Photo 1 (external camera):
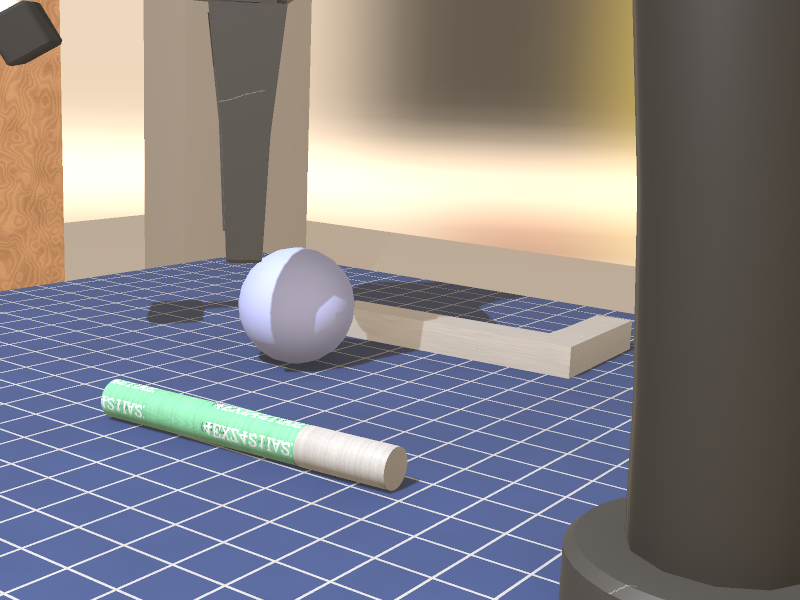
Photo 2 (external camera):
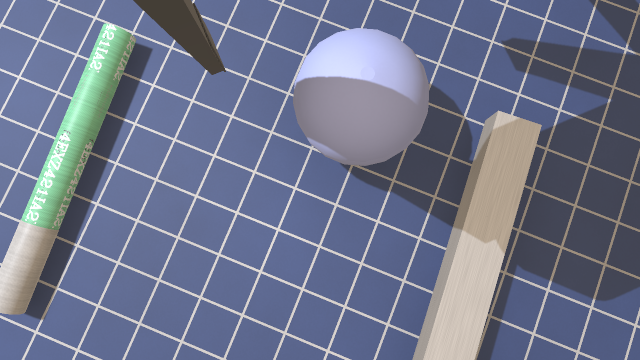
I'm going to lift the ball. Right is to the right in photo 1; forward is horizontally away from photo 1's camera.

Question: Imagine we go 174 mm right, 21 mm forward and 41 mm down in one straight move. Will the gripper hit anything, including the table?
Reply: No
